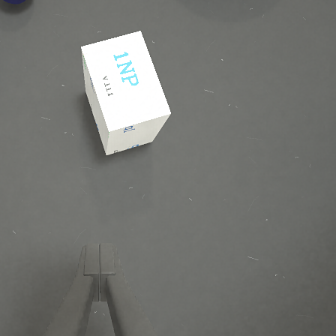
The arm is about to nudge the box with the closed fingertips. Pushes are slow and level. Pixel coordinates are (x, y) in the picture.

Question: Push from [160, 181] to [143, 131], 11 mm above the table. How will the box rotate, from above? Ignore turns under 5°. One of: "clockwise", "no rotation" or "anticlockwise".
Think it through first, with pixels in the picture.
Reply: In the picture, it goes mostly up.
The center of mass is at [121, 100]. Projected to the push's height, it's at [119, 112].
The push's line passes right of the center of mass.
Pushing up, right of the center of mass, turns it counterclockwise.
Answer: anticlockwise
